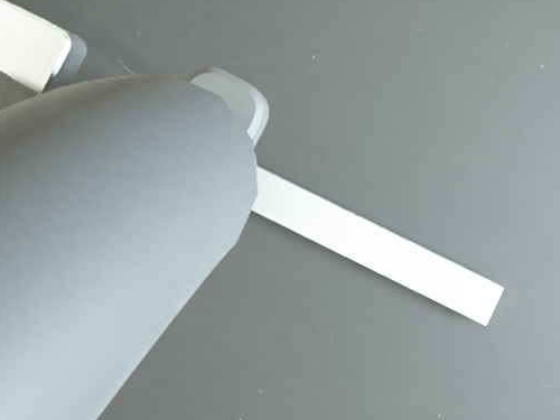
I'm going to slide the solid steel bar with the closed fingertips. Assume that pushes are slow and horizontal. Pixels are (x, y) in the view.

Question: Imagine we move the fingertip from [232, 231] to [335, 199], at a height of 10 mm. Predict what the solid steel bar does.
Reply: It slides, and turns clockwise by about 25° (seen from above).
